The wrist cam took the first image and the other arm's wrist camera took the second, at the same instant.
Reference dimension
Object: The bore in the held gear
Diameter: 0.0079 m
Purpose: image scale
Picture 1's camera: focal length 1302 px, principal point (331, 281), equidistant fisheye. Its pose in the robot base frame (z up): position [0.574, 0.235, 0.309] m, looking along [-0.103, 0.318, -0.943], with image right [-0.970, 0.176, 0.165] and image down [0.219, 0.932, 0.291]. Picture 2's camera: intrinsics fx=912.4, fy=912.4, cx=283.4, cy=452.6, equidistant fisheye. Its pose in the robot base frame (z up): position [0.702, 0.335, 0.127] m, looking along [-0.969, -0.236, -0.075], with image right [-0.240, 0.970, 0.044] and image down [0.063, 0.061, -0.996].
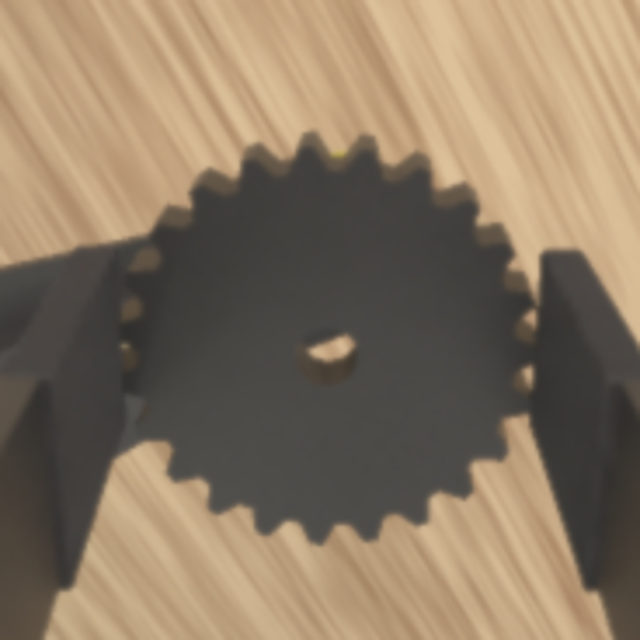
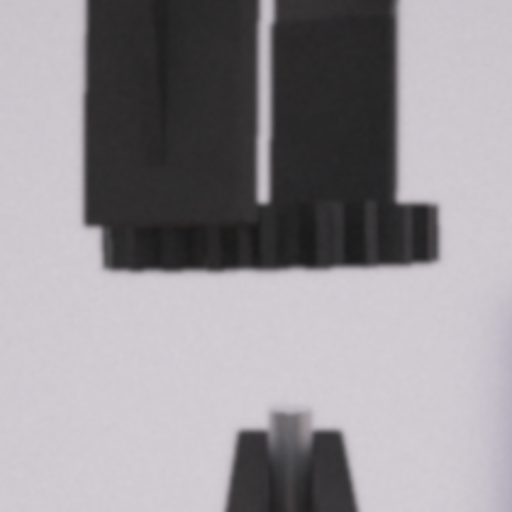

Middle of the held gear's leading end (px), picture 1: (328, 332)
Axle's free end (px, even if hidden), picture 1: (349, 287)
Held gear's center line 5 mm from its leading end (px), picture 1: (327, 345)
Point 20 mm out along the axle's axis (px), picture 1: (351, 334)
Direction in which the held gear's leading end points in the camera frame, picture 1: [0.03, -0.31, 0.95]
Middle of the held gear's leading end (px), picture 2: (270, 262)
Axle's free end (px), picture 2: (290, 408)
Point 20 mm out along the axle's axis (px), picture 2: (291, 290)
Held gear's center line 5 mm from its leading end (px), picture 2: (270, 231)
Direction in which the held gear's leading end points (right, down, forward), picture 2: [0.02, 0.97, 0.25]
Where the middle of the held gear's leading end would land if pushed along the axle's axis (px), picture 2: (270, 410)
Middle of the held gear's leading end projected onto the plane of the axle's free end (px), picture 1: (328, 273)
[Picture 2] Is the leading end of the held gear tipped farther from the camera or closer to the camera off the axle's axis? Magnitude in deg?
Farther, 1 deg
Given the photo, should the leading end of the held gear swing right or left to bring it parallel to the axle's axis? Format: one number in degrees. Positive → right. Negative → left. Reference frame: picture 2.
-1
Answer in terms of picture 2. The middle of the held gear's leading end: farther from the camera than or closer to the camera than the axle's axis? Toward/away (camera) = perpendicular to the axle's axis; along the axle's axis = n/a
Closer
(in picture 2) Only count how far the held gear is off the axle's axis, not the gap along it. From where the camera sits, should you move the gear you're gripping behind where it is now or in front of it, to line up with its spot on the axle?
Behind
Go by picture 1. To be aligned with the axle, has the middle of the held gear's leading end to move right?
Yes
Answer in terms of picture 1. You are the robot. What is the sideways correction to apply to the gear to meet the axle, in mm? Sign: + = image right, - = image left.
+3.1 mm
